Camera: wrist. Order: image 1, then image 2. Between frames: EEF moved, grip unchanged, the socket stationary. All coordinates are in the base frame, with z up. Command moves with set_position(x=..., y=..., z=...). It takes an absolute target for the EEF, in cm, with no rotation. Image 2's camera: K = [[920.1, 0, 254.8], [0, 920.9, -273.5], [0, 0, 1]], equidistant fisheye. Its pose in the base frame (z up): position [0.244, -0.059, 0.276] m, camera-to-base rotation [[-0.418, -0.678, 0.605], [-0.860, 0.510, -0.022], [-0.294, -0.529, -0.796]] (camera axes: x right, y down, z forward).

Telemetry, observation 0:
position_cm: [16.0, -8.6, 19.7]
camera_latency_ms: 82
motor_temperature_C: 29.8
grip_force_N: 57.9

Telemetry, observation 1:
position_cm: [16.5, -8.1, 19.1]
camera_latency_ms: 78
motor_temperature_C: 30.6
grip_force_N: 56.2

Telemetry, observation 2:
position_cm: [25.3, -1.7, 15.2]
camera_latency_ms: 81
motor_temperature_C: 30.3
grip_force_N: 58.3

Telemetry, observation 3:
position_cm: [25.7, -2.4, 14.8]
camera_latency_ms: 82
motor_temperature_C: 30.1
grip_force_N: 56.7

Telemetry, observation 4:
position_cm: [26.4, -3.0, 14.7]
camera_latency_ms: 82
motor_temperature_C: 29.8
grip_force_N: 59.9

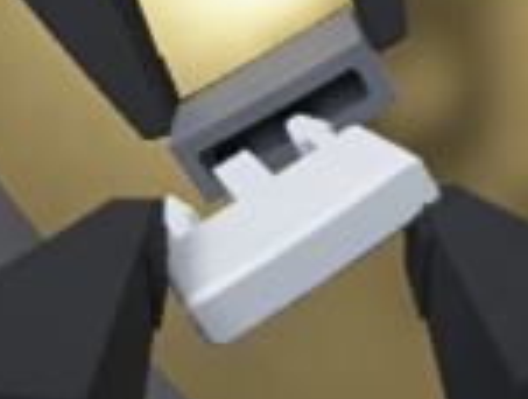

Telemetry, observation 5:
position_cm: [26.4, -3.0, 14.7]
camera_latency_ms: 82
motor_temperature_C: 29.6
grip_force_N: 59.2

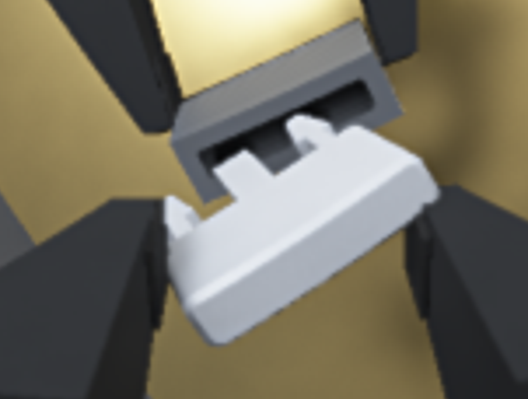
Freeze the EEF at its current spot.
set_position(x=26.4, y=-3.0, z=14.7)
